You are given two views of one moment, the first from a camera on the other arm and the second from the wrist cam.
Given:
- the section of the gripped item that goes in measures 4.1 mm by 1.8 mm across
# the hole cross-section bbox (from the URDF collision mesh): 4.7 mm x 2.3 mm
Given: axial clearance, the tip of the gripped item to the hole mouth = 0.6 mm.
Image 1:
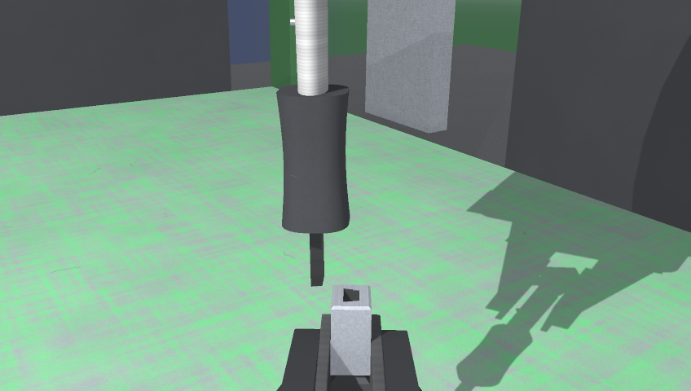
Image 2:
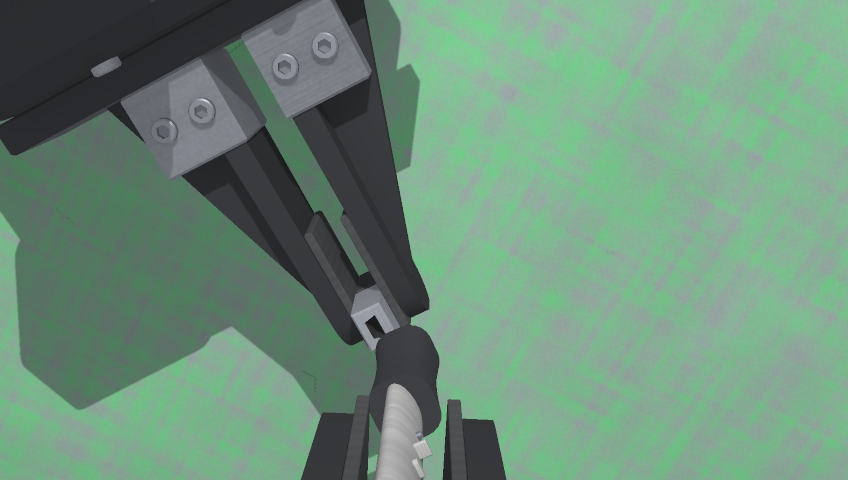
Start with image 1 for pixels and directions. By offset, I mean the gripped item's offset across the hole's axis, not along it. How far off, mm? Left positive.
5.3 mm

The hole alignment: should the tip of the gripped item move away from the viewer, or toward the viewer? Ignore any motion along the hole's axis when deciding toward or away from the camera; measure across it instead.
Toward

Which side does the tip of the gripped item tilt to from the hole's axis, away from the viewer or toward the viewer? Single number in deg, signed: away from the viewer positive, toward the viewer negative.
2

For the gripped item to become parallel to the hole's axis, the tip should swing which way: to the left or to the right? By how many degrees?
1° left

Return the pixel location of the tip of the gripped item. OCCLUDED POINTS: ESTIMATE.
(317, 281)

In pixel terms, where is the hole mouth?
(351, 295)

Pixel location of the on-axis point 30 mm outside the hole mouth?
(353, 102)

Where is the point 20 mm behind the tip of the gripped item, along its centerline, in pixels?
(315, 161)

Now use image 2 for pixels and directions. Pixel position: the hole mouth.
(375, 328)

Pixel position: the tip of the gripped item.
(408, 333)

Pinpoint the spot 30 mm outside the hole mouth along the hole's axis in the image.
(363, 407)

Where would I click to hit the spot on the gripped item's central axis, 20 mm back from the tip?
(406, 379)

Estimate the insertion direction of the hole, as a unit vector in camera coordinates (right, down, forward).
[0.00, -0.31, 0.95]

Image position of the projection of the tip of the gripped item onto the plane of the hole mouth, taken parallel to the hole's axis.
(409, 332)

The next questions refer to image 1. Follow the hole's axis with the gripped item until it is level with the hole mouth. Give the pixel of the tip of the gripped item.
(317, 284)
